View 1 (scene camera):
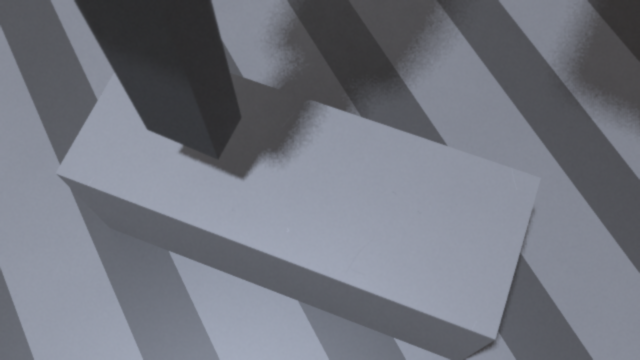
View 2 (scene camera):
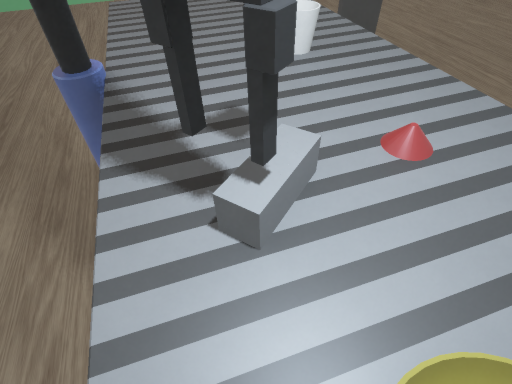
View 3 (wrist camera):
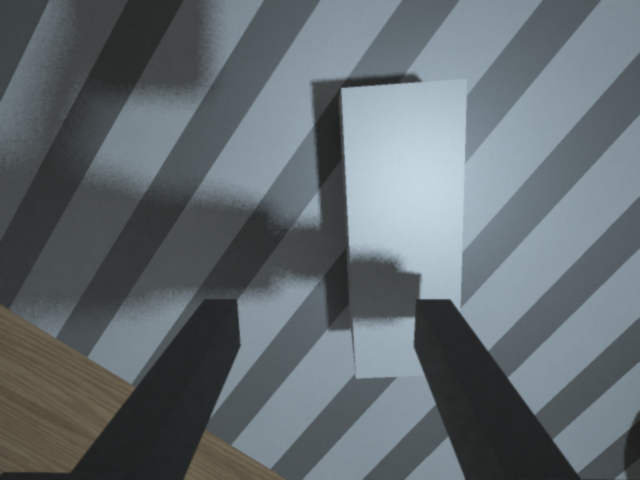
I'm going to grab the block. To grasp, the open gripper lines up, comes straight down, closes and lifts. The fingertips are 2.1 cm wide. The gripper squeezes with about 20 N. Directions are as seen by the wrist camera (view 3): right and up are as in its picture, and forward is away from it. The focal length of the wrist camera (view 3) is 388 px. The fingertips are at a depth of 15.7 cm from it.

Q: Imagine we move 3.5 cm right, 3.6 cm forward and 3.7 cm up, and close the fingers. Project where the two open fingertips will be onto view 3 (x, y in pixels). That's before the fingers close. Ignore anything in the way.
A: (325, 233) and (468, 232)

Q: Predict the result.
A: It's held firmly, and lifts cleanly.

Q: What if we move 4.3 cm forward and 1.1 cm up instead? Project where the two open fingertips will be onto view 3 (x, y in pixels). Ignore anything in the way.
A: (255, 284) and (393, 284)

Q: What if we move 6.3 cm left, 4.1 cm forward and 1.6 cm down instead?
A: (133, 336) and (271, 337)
